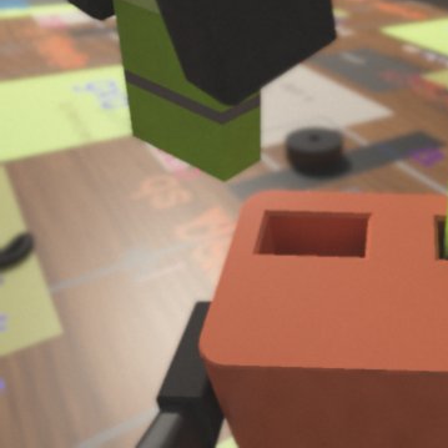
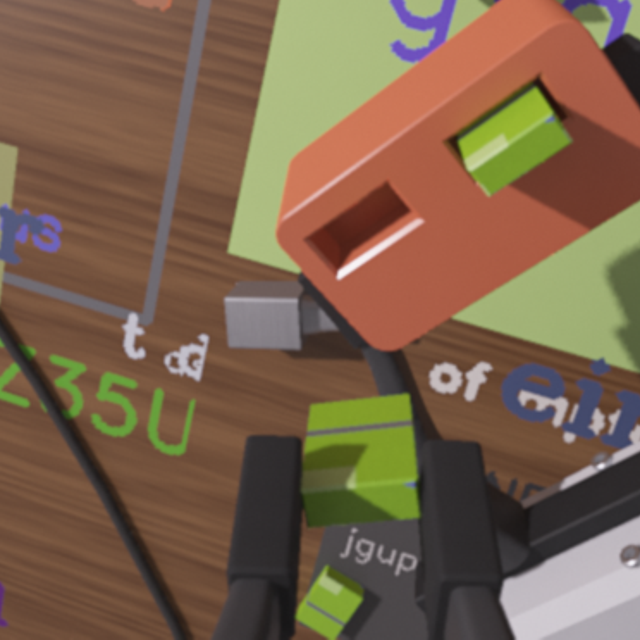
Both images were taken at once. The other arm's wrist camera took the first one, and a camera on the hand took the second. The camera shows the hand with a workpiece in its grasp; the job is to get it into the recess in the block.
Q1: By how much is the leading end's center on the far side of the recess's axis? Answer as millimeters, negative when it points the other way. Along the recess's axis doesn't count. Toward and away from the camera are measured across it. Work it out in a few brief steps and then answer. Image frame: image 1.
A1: Image 1: leading end at x=196, y=150, recess at x=314, y=233
Image 2: leading end at x=362, y=415, recess at x=362, y=230
Let g be the gap along the axis, d the offset away from image 1's camera, and s the offset to the right in image 1
s ≈ -13.6 mm
In image 1 it looks 11.4 mm out along the axis: 0.67 g + 0.74 d + 0.08 s = 11.4
In image 2 it looks 27.7 mm out along the axis: 0.46 g - 0.5 d - 0.73 s = 27.7
Solving: g = 28.7 mm, d = -9.1 mm
Answer: -9.1

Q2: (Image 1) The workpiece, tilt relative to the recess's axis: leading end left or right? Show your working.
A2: Leading end at x=196, y=150
10 mm back along its center line: x=190, y=73
If it were straight, that would be at x=177, y=79
The difference has a component of 13.8 px right
At about 9.79 px/mm, that's 13.8 / 9.79 = 1.4 mm
Its tail end leans asin(1.4 / 10) = 8° that way, so its leading end points left
Answer: left

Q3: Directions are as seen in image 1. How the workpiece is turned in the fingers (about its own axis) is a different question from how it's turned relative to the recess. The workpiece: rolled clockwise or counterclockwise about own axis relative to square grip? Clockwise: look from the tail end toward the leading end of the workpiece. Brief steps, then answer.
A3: Across its leading end, its midline runs from x=176, y=161 to x=215, y=141
Square in the fingers, that would run from x=174, y=159 to x=218, y=142
So it's rolled about 10° counterclockwise
Answer: counterclockwise

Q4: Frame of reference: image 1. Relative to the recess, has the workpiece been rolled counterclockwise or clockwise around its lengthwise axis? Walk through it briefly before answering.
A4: Across its leading end, its midline runs from x=176, y=161 to x=215, y=141
Matched to the recess, that would run from x=188, y=164 to x=204, y=138
So it's rolled about 30° clockwise
Answer: clockwise

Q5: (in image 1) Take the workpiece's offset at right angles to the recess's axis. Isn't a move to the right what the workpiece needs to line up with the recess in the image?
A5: Yes

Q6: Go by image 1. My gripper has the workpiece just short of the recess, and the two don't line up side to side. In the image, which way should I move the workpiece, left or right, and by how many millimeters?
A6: Right, 13.6 mm

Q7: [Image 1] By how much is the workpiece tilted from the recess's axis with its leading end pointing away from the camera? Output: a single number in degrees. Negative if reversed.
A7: -6

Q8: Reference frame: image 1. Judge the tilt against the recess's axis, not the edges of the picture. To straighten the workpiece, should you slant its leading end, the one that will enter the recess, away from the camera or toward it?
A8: away
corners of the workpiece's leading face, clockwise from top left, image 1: x=132, y=138, x=172, y=120, x=261, y=162, x=224, y=185
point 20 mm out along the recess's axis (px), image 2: x=363, y=291
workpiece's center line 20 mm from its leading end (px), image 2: x=361, y=498
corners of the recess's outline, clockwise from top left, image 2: x=307, y=240, x=388, y=183, x=418, y=220, x=338, y=274
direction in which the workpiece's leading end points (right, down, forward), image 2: [0.06, -0.29, 0.95]
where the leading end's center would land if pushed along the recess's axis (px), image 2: x=361, y=309
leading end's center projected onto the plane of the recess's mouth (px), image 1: x=236, y=295

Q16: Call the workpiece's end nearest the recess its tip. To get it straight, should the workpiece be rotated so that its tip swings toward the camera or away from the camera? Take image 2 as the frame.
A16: Toward the camera

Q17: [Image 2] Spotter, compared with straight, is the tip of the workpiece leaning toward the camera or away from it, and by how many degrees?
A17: Away from the camera, 10°
